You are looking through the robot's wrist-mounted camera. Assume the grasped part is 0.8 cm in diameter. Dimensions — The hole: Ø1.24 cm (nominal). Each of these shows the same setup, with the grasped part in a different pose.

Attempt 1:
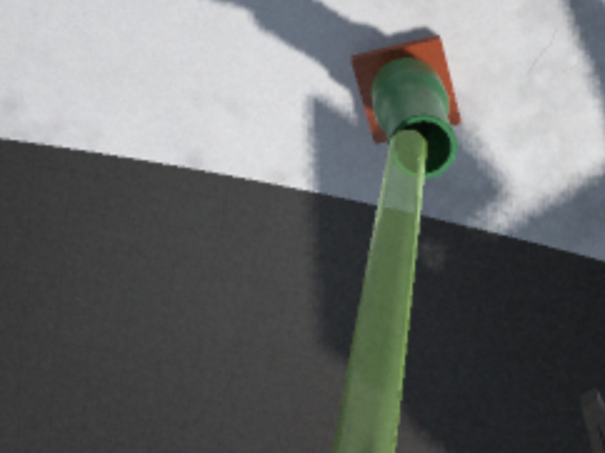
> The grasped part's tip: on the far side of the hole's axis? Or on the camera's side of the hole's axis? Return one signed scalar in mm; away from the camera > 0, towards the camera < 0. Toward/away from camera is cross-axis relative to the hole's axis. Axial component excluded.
-2

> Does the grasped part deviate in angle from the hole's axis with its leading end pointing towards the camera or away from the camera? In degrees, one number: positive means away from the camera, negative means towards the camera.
-5.5

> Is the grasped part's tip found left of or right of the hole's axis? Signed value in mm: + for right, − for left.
-3
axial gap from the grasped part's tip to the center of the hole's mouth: 5 mm

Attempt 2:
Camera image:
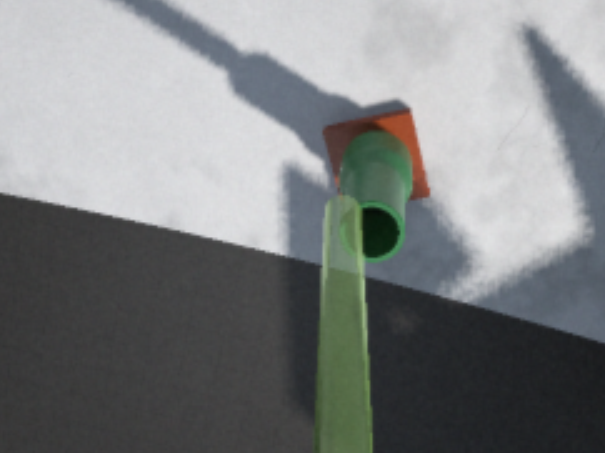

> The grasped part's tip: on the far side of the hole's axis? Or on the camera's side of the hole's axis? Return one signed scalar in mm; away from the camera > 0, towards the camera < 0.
-5

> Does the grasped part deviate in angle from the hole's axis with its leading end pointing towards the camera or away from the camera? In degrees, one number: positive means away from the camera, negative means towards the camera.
-0.8

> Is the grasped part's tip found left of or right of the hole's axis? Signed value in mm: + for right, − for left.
-7
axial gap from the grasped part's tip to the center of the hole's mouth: 1 mm

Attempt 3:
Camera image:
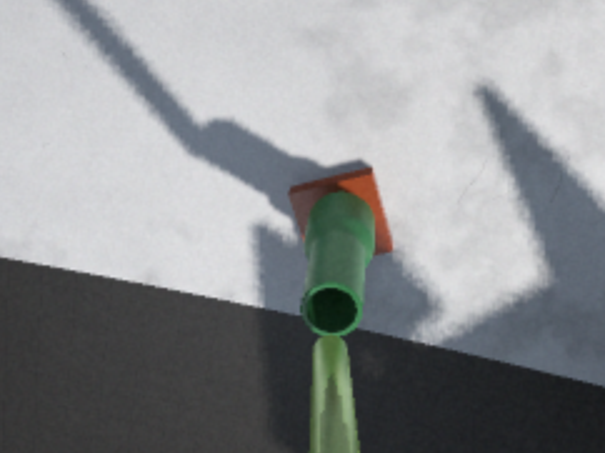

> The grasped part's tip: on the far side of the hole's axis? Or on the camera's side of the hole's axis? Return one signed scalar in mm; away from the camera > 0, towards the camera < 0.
5

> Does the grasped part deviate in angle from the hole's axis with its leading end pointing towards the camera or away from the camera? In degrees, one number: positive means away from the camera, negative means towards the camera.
17.6

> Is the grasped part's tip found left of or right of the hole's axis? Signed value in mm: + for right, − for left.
1
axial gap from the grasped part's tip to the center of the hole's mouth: 10 mm

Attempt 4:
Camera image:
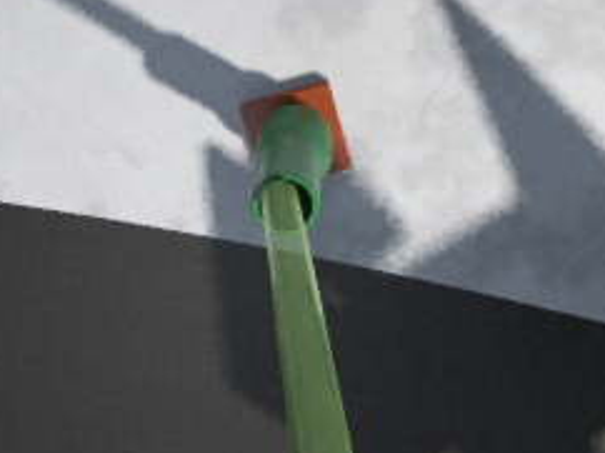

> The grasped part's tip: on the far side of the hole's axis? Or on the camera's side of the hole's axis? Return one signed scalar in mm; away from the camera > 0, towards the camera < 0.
-2

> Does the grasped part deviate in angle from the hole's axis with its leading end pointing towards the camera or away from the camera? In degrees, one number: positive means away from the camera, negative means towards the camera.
-0.6

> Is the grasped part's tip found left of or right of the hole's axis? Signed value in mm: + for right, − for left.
-2
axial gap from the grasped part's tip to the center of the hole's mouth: 1 mm

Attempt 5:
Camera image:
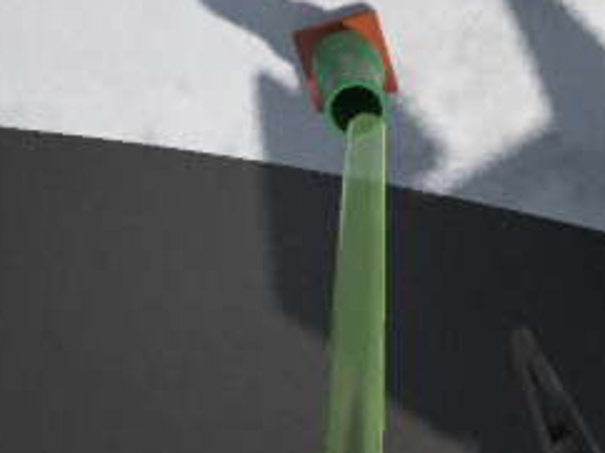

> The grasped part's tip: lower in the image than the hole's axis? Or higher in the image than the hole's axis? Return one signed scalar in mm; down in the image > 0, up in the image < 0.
-2

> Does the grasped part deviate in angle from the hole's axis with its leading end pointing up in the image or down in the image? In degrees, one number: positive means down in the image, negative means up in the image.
-8.4

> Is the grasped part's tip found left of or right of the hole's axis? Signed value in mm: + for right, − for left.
1
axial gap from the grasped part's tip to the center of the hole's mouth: 24 mm

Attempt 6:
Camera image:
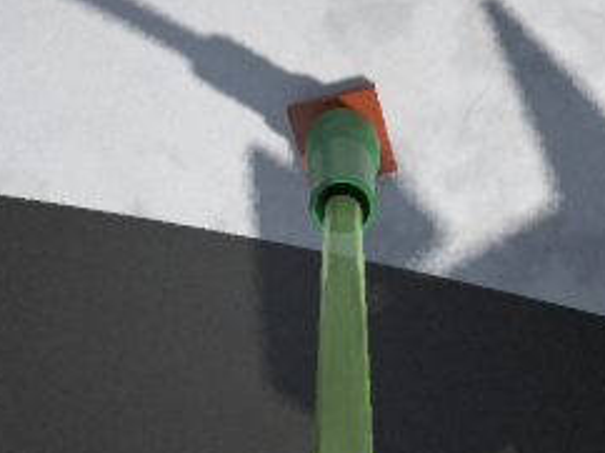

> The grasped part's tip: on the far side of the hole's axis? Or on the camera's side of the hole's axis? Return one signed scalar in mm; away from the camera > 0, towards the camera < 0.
0

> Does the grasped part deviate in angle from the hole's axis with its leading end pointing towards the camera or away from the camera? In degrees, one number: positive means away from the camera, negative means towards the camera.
0.0

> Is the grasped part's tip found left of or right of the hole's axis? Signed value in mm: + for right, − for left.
0
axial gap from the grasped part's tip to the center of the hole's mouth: 2 mm

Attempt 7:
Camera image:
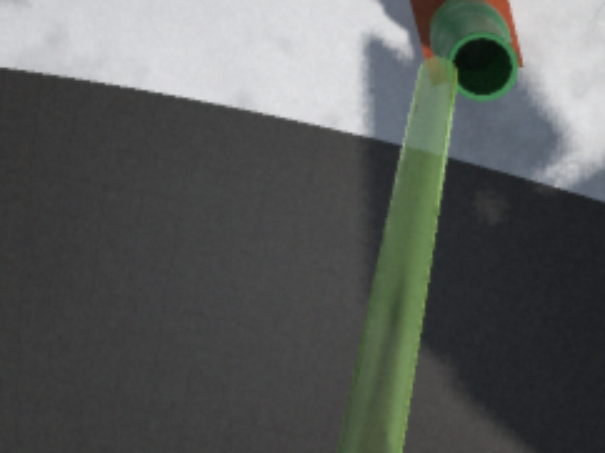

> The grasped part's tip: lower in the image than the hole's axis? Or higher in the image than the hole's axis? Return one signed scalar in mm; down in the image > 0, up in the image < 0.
1

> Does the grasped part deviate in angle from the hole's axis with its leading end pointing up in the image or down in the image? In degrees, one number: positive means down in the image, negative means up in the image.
-17.1

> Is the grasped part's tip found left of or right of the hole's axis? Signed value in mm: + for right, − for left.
-9

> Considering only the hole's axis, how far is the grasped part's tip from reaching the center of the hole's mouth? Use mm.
Can't tell exactly when looking along the axis: roughly 0 to 8 mm. A look from the side would help.

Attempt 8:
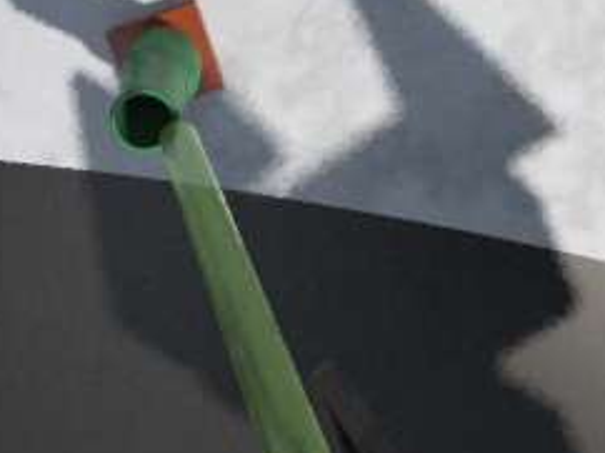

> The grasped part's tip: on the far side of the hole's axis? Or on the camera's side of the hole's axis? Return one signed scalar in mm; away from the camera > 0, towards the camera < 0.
1

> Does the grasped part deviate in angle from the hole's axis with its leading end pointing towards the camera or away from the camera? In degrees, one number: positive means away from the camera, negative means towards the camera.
-2.7

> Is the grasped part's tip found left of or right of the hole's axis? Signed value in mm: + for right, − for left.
8
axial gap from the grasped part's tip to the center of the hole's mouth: 4 mm
